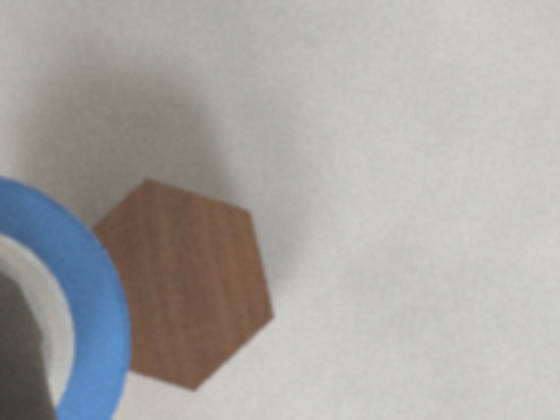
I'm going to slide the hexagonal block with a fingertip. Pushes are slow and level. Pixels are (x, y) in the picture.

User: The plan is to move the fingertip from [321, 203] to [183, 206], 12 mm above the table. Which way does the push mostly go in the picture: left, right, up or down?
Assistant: left

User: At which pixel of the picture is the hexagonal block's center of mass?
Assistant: [169, 284]

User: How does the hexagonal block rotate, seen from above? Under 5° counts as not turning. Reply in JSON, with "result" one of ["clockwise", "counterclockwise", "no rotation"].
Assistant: {"result": "counterclockwise"}
